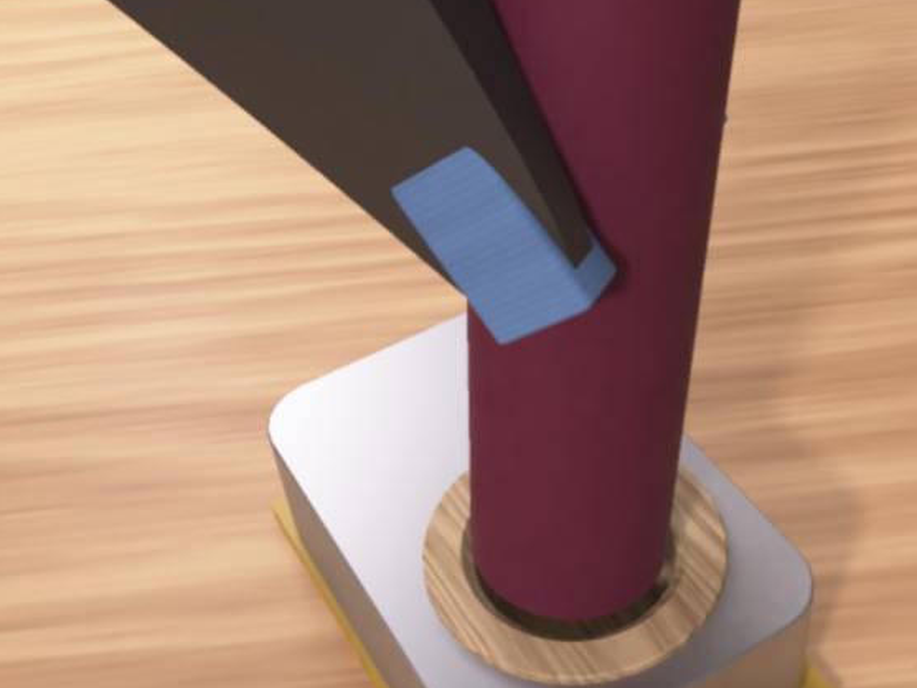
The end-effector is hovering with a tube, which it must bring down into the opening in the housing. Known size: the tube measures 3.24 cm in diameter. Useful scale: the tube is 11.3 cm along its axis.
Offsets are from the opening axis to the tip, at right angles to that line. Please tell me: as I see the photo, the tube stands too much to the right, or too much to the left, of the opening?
Too much to the left

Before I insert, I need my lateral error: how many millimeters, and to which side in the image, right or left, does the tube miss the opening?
1 mm, left

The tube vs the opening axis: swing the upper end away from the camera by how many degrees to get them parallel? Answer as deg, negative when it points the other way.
-2.1

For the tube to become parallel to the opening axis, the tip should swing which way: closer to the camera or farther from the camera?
Farther

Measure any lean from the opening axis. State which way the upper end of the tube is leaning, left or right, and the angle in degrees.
Right, 4.9 degrees

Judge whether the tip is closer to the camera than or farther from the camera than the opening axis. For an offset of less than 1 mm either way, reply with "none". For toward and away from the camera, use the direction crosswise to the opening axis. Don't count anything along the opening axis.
Closer

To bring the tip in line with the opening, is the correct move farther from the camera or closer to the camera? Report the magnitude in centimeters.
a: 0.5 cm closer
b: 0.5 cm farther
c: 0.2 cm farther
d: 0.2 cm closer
c

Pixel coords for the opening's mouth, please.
(573, 543)

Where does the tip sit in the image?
(568, 538)

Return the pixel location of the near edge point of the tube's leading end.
(574, 619)

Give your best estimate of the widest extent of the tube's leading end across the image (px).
196 px

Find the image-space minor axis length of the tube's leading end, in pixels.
152 px

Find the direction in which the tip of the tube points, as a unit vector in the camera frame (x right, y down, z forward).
[-0.01, 0.75, 0.66]

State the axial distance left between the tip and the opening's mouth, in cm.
0.3 cm

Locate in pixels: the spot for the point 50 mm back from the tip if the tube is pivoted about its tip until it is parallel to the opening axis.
(552, 317)

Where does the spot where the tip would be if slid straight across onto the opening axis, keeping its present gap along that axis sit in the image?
(573, 530)

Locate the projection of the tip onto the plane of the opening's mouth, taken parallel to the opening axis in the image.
(569, 551)
